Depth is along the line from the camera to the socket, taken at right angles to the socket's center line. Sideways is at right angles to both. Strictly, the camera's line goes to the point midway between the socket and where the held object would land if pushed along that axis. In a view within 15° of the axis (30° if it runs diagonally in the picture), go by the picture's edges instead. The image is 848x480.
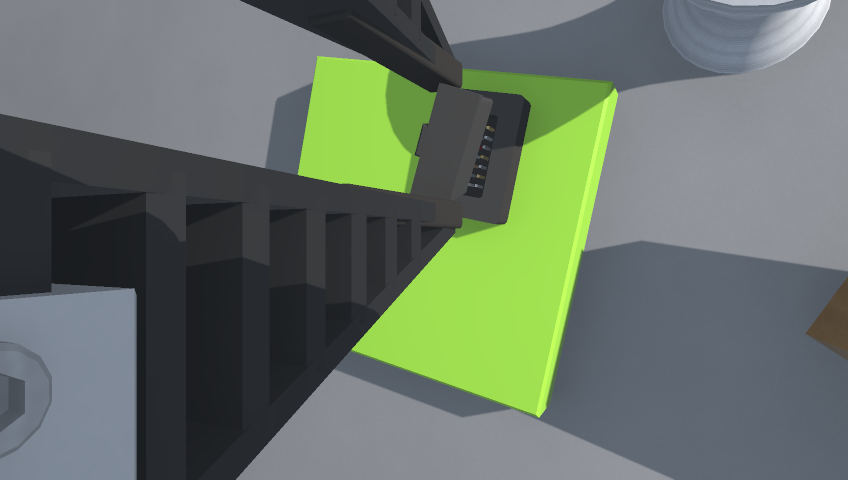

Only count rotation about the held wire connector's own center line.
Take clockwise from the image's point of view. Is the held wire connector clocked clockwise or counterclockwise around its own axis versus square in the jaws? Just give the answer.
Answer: Clockwise

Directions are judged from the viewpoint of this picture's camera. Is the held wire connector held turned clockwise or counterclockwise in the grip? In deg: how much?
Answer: Clockwise, 20°

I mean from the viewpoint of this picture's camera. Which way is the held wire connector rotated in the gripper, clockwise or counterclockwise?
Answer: Clockwise

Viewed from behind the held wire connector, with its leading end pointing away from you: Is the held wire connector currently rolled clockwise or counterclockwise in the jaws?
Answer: Clockwise
